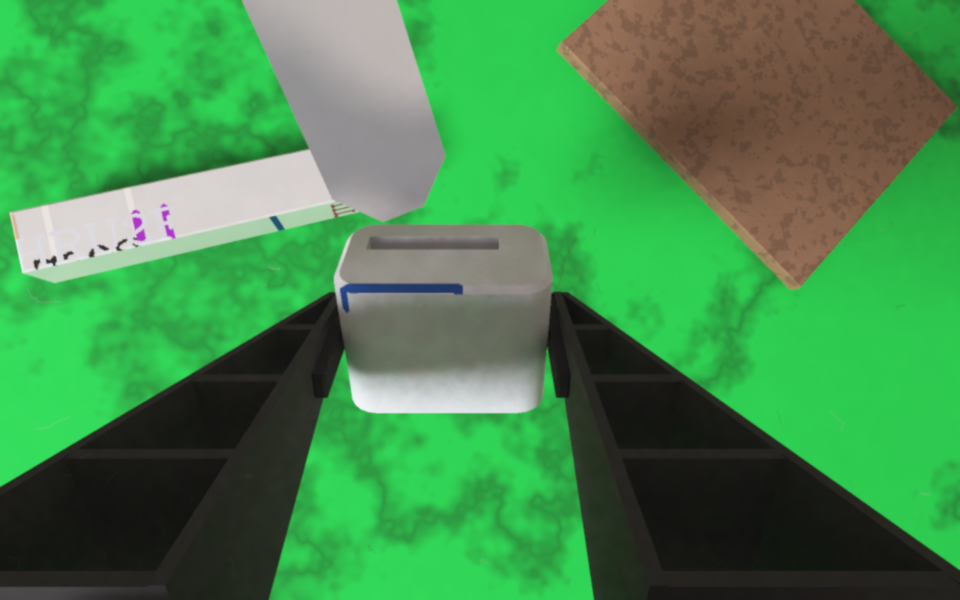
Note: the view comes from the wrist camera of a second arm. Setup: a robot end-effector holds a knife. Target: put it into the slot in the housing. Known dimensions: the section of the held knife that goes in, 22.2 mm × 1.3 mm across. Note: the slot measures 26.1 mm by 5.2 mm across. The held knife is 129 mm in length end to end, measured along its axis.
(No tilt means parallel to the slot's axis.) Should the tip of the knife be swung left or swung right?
It should be swung left.

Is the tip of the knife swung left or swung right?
It's swung right.

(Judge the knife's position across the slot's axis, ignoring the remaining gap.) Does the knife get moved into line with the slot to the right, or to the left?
right

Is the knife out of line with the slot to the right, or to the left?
left

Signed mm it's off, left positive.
6 mm

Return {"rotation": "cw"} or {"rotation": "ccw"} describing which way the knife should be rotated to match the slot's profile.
{"rotation": "cw"}
